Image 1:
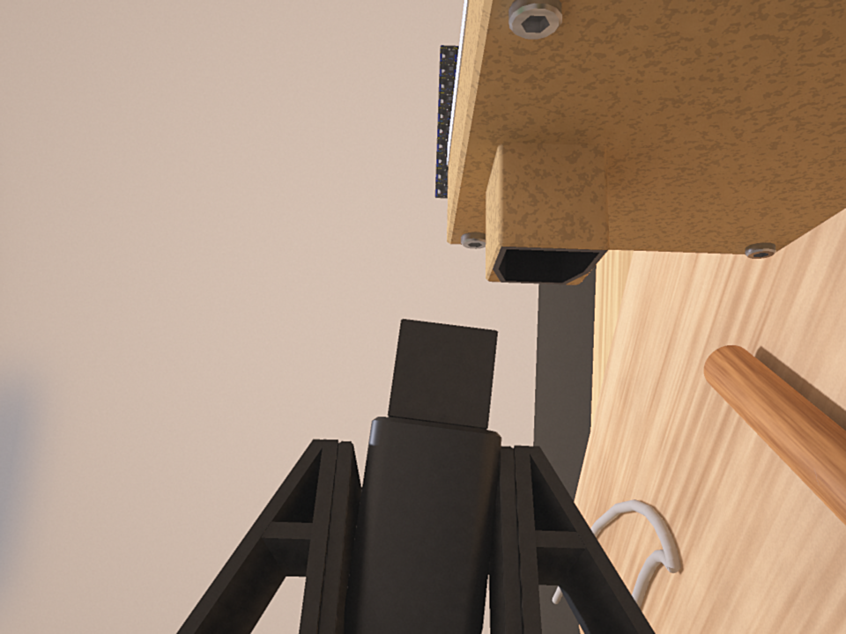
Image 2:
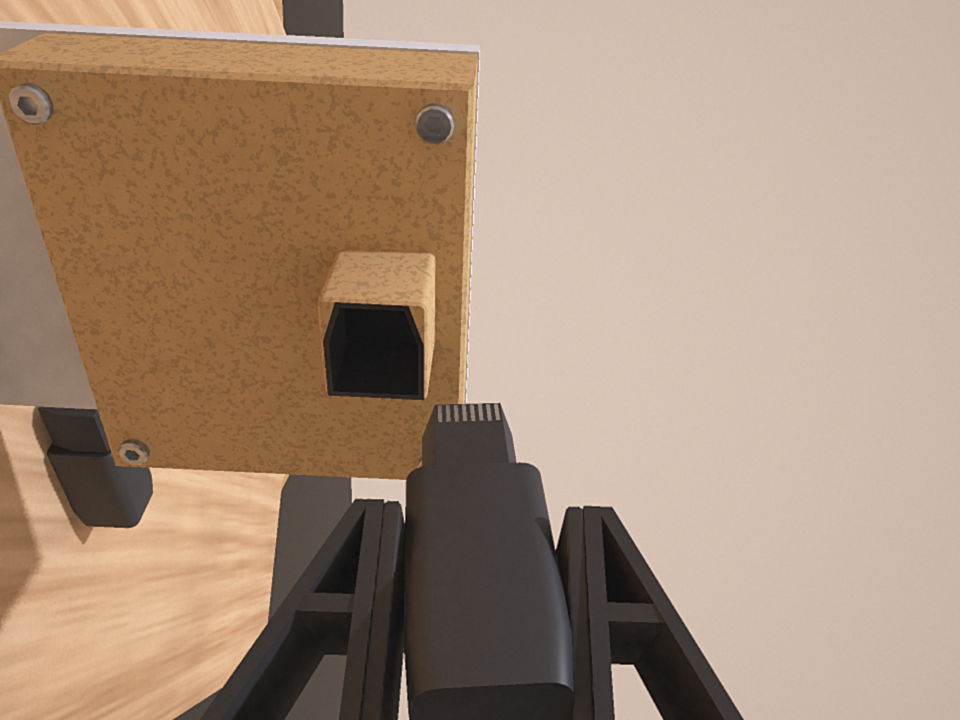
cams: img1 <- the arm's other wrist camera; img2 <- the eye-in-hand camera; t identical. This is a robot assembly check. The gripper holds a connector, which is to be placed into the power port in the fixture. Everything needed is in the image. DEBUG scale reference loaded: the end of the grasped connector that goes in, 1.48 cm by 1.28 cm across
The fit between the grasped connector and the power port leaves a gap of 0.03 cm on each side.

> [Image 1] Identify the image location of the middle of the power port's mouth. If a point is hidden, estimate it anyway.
[542, 267]
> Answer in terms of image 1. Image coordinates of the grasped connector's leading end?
[447, 336]
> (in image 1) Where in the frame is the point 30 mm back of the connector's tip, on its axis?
[420, 558]
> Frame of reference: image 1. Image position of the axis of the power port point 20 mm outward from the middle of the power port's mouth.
[544, 396]
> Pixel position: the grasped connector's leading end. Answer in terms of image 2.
[467, 443]
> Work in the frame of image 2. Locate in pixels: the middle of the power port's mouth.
[374, 352]
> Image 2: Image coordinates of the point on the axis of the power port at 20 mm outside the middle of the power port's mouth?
[352, 440]
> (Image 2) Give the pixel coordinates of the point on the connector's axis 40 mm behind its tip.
[490, 710]
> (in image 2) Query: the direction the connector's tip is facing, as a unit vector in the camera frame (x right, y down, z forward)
[-0.07, -0.58, 0.81]
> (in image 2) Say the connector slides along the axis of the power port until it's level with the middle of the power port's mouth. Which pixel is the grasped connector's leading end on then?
[470, 389]
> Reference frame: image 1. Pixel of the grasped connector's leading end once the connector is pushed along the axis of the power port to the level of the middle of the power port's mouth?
[449, 250]
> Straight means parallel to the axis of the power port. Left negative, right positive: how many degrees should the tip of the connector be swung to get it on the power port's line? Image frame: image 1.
-6°
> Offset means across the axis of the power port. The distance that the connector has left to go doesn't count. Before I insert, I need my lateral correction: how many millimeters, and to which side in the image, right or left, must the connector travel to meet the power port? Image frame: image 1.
13.9 mm, right
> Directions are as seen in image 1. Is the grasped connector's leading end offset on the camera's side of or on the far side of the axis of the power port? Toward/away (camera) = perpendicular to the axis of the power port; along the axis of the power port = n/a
camera's side
